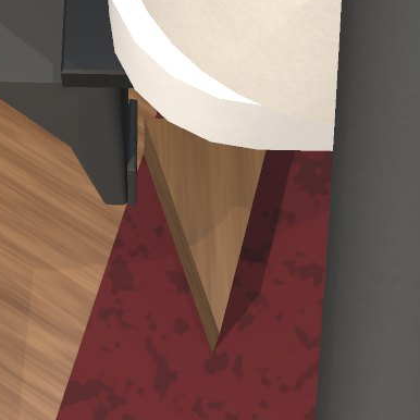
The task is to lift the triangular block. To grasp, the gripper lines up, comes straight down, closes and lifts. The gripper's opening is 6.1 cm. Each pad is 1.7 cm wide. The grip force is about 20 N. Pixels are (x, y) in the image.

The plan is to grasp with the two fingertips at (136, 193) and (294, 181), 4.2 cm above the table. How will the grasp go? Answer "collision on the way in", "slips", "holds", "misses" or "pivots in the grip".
misses
